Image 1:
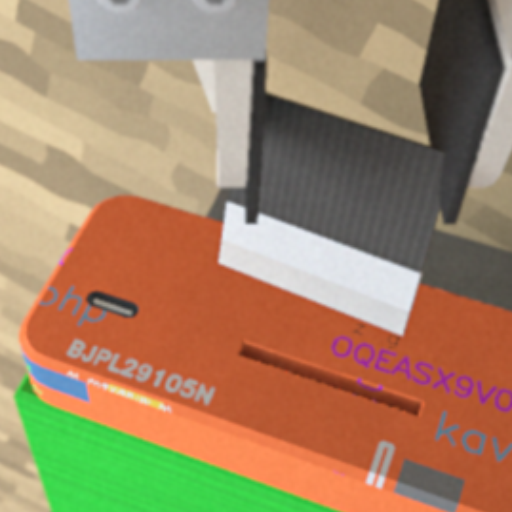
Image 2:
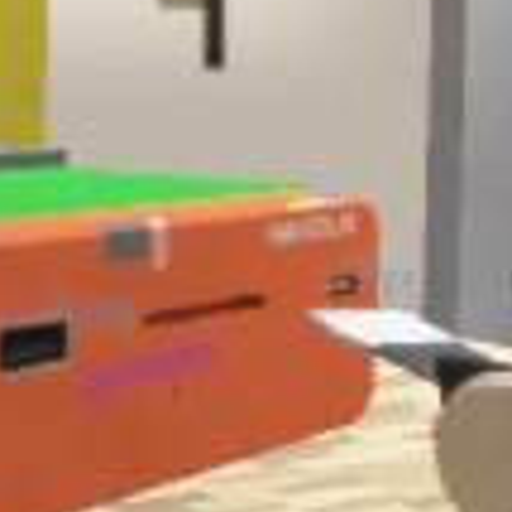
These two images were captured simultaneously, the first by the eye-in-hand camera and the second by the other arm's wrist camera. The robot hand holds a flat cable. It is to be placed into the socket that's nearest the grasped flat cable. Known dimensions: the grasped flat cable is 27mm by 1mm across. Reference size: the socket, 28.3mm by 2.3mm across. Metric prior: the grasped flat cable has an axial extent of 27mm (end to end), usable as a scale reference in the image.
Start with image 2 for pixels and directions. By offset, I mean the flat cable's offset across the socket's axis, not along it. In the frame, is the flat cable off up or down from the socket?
up
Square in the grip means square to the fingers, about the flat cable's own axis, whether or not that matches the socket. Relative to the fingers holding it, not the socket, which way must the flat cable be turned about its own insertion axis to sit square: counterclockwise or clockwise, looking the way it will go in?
Counterclockwise
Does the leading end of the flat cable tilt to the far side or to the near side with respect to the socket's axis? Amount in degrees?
near side, 4°
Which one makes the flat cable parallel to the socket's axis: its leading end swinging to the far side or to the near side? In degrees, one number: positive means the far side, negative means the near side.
4
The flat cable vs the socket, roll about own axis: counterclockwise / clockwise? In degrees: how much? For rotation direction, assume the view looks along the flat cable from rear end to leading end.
clockwise, 7°
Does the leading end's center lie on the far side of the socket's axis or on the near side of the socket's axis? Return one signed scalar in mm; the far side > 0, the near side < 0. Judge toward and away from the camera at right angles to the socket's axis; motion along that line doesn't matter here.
4.2
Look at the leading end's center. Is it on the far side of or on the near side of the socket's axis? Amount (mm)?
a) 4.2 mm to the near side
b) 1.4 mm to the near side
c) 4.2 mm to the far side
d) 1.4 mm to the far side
c
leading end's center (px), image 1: (309, 296)
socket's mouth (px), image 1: (329, 377)
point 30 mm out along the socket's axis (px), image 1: (352, 257)
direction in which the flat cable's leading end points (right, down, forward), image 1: [-0.10, 0.79, 0.61]
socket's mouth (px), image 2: (208, 311)
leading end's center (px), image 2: (353, 314)
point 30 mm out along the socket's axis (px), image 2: (395, 337)
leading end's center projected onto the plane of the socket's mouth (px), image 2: (227, 298)
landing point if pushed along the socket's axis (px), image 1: (297, 375)
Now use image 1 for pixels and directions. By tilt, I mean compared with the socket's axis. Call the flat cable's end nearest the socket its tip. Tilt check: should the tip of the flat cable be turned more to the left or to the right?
right
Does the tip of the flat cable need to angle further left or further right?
Further right
